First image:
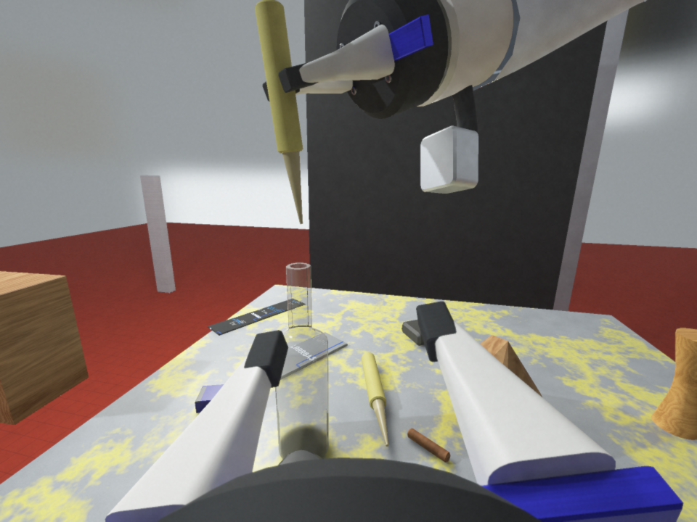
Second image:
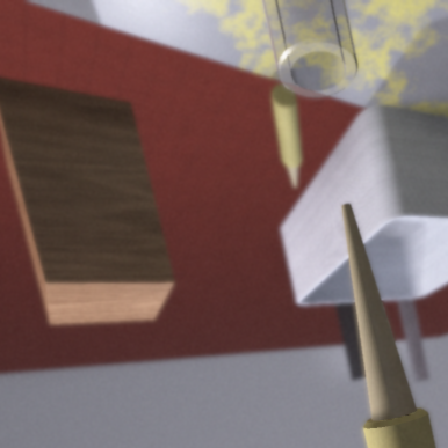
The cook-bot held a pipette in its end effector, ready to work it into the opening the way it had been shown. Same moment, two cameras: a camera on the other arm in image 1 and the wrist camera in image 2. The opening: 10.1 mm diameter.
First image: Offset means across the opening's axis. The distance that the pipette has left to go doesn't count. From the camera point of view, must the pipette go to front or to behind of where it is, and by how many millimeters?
To front, 0.8 mm
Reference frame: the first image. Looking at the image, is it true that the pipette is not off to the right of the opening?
No
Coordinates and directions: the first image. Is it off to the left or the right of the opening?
right
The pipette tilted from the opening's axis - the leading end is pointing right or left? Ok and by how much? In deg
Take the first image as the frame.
Right, 7°
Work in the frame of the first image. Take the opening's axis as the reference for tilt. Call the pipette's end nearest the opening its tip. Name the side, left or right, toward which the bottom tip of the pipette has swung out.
right
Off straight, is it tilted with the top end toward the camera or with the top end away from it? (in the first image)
Top toward
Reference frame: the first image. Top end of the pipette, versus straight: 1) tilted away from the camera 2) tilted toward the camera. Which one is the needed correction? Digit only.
1
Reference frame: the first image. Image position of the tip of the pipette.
(301, 223)
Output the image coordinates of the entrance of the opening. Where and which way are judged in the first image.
(298, 265)
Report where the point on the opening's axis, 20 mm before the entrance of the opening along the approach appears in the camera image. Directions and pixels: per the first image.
(297, 232)
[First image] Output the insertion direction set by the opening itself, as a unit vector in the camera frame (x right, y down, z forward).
[-0.01, 0.97, 0.25]
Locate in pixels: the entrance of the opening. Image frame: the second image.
(318, 72)
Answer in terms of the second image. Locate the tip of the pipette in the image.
(346, 204)
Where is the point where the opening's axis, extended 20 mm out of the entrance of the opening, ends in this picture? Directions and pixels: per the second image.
(342, 182)
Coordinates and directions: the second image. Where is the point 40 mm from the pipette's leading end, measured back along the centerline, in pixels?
(394, 415)
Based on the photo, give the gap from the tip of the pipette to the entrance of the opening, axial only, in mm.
25.2 mm
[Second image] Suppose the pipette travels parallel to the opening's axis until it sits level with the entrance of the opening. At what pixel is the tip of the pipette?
(315, 62)
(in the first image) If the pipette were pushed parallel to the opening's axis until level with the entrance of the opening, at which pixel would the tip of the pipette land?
(302, 265)
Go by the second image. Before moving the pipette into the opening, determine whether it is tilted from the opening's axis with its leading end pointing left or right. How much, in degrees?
Left, 1°
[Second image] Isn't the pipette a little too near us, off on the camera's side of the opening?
Yes
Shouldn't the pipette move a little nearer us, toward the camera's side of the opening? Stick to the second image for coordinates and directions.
No
